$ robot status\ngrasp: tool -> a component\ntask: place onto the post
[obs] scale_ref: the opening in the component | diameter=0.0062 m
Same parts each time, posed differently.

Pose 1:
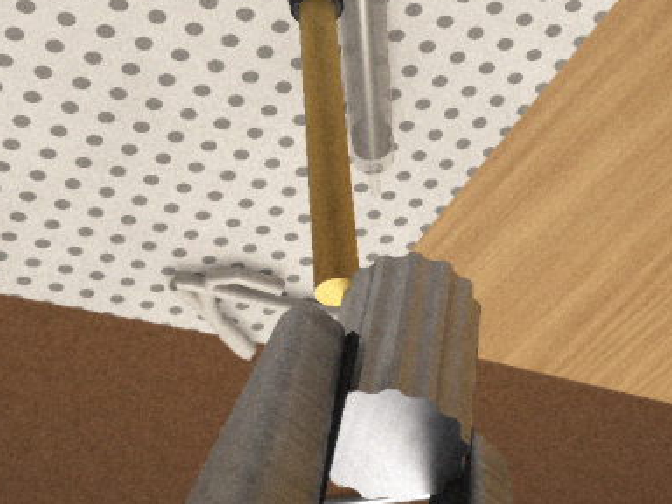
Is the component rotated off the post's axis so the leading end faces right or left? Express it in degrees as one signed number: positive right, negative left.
11.8
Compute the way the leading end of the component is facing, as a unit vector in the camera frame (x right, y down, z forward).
[0.05, -0.51, 0.86]

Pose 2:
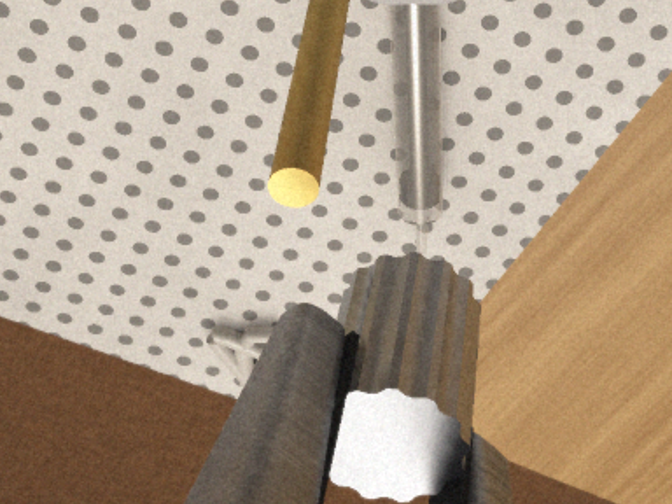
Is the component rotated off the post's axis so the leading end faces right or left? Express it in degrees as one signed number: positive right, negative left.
4.9
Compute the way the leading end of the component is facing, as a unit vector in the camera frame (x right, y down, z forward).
[0.05, -0.51, 0.86]

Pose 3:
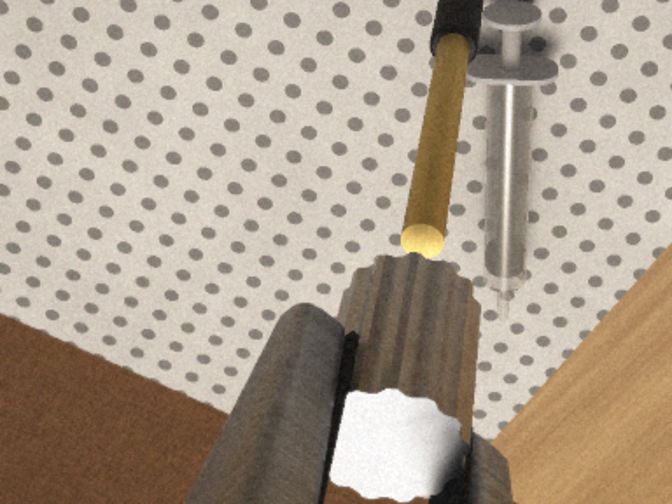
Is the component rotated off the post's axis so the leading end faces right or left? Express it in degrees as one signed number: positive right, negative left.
0.0
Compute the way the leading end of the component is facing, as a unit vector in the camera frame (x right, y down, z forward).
[0.05, -0.51, 0.86]

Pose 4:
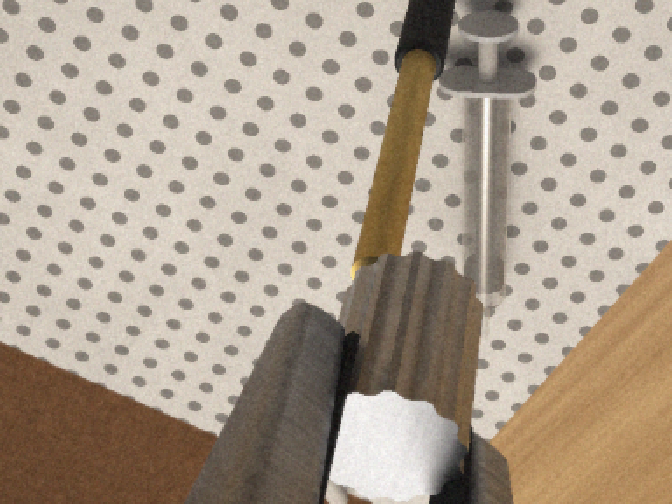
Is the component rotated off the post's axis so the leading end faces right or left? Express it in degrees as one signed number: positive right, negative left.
1.1
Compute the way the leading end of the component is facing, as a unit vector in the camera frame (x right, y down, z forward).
[0.07, -0.53, 0.85]

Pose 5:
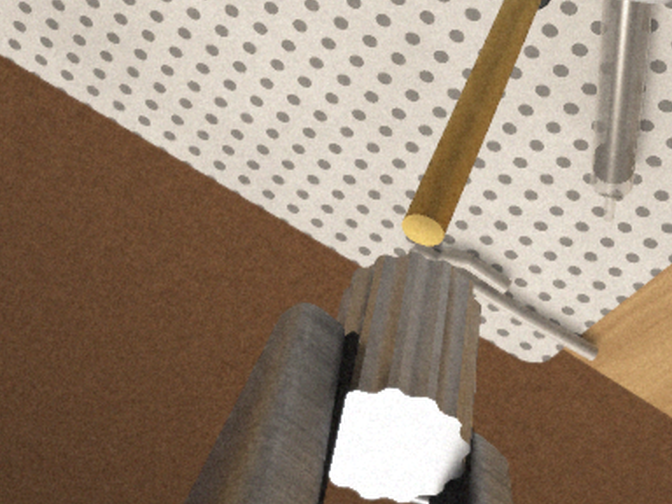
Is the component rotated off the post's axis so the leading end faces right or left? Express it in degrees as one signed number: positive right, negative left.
-8.8
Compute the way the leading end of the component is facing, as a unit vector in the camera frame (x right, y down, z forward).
[0.05, -0.51, 0.86]

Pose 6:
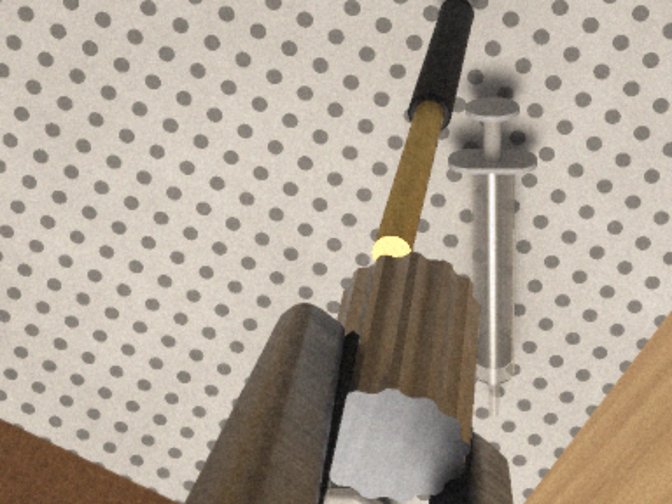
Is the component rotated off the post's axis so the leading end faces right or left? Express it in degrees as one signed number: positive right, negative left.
-2.3
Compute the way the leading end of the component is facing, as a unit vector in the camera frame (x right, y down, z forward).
[0.05, -0.51, 0.86]

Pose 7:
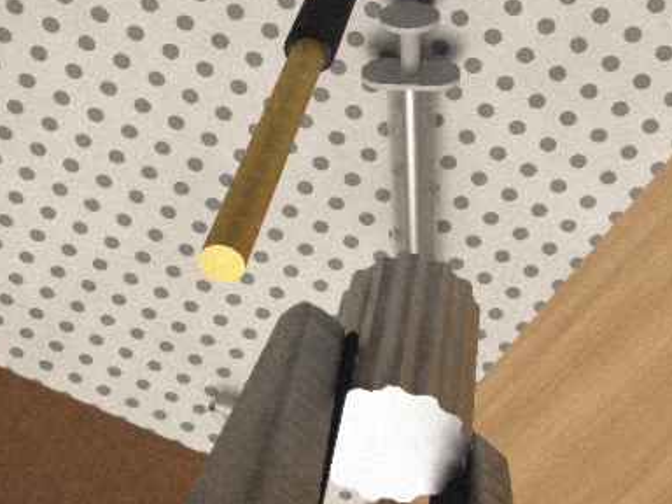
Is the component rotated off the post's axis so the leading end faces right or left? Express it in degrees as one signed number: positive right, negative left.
-0.2
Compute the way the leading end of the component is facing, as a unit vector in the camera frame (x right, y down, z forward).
[0.04, -0.49, 0.87]

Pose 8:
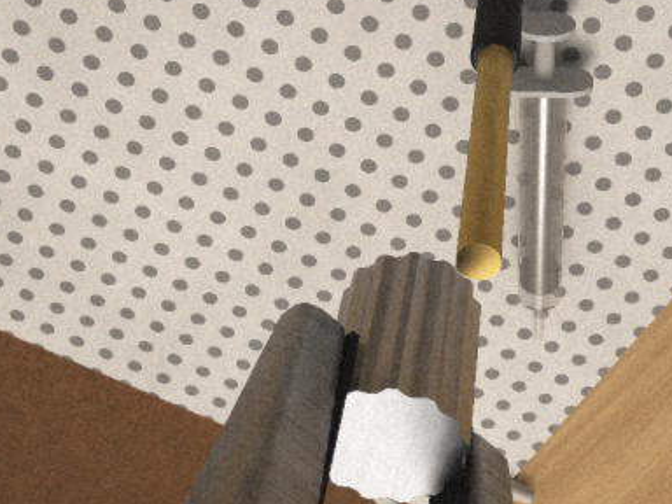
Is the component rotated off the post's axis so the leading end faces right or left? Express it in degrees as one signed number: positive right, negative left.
0.1
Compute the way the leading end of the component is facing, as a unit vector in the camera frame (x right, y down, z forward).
[0.05, -0.51, 0.86]
